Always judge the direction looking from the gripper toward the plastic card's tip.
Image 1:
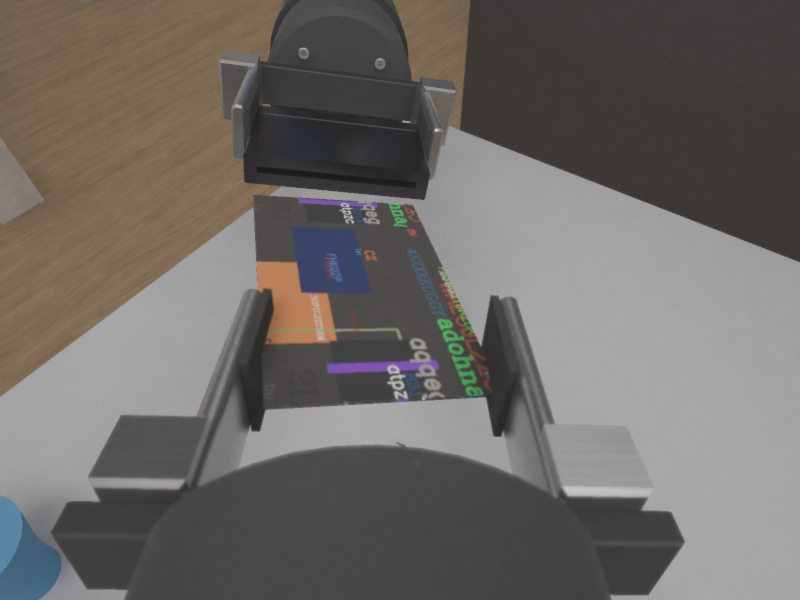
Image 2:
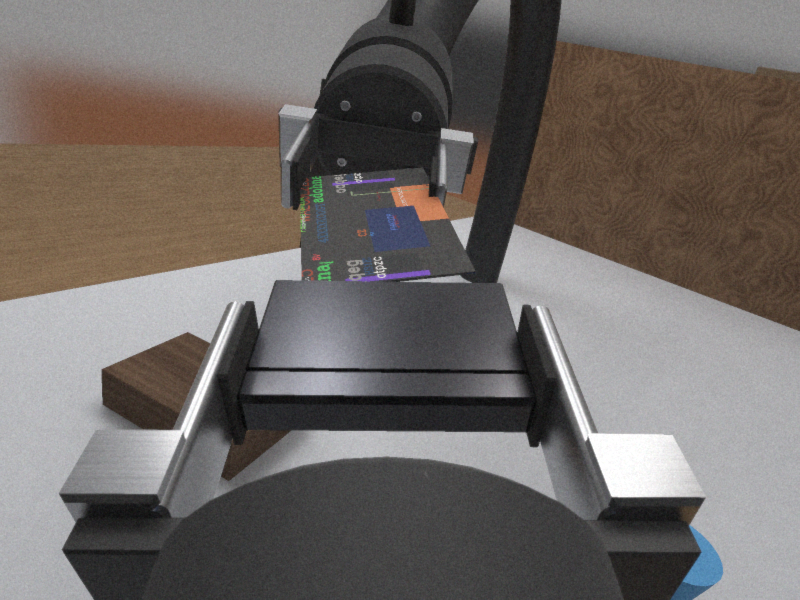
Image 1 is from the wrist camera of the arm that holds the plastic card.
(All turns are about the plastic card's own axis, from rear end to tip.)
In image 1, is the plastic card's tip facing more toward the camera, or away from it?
Away
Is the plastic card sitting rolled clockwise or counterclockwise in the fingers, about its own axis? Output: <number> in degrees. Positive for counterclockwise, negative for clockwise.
-9.0
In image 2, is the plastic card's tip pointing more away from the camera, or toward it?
Toward
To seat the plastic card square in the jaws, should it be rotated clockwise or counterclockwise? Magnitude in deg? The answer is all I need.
Counterclockwise, 9.0 deg
